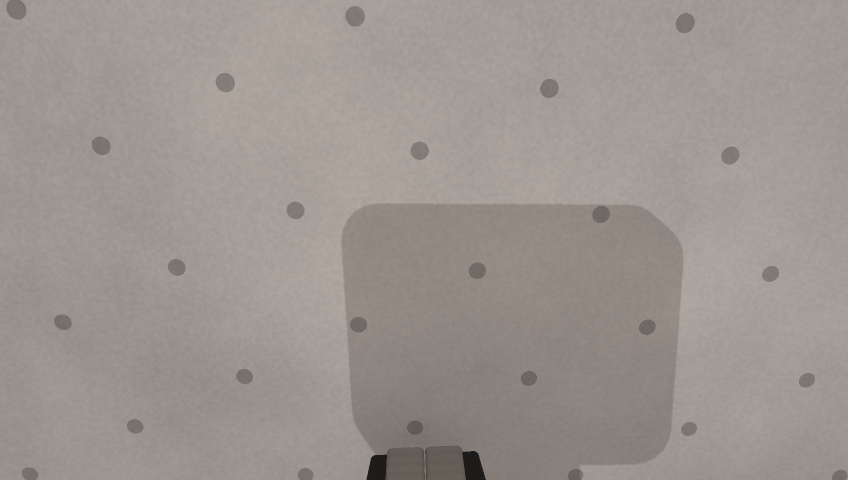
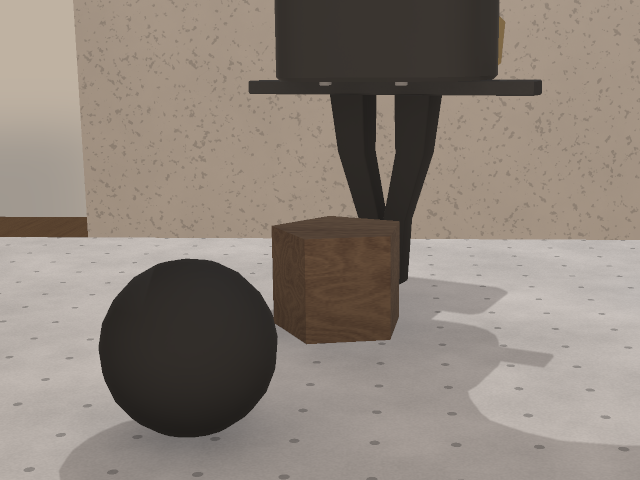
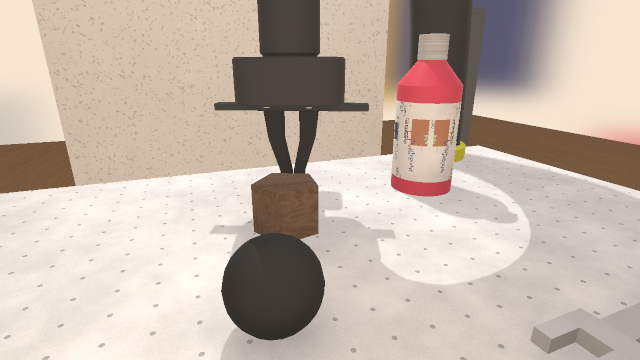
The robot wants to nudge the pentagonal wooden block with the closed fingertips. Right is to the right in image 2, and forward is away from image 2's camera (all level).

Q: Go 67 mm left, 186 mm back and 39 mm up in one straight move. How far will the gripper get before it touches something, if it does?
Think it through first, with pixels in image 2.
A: Path of the gripper's tip: (385, 280) to (152, 310)
Height above the table: 9 mm to 48 mm
After 16 mm, a finger hits the pentagonal wooden block at (370, 244).
Answer: About 16 mm
